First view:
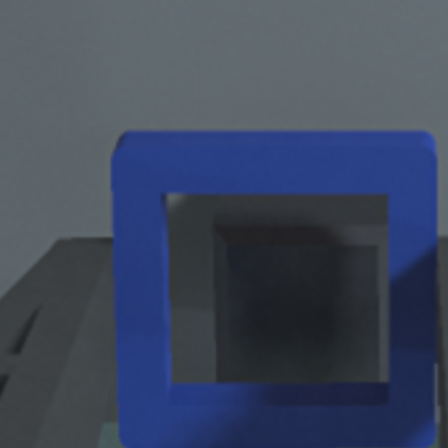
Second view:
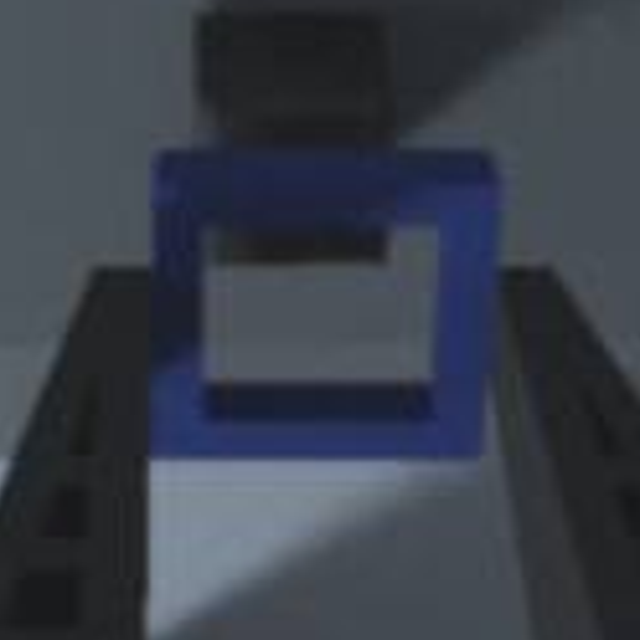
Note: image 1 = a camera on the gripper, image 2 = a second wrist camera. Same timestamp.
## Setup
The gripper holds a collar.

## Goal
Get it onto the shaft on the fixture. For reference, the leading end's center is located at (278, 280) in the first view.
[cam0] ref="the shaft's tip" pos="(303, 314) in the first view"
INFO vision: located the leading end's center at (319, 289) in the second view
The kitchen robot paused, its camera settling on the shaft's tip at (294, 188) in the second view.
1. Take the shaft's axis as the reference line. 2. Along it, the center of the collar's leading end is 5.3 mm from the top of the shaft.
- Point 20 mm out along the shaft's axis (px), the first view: (289, 431)
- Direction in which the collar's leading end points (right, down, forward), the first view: [-0.05, -0.27, 0.96]
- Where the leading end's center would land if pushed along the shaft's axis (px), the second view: (314, 250)
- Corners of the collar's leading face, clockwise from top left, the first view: (116, 129), (436, 129), (434, 425), (125, 427)
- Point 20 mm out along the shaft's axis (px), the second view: (312, 341)
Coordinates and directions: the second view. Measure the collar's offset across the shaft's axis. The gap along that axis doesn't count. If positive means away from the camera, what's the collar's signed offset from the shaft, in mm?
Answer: +5.1 mm
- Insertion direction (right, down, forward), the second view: [-0.02, -0.48, 0.88]
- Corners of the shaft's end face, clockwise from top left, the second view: (213, 117), (379, 115), (373, 258), (212, 259)
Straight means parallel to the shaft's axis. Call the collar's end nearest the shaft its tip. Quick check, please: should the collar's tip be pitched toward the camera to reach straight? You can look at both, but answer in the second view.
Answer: No
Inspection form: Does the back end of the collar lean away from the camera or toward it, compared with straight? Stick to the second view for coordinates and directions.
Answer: The back end leans 3.6° away from the camera.
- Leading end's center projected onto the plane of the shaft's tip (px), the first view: (282, 253)
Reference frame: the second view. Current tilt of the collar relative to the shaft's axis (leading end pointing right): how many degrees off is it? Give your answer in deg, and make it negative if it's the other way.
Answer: 1.5
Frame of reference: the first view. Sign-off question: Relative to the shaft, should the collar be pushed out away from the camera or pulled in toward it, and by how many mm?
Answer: Out away from the camera, 4.7 mm
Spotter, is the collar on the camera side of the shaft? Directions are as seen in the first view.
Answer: Yes
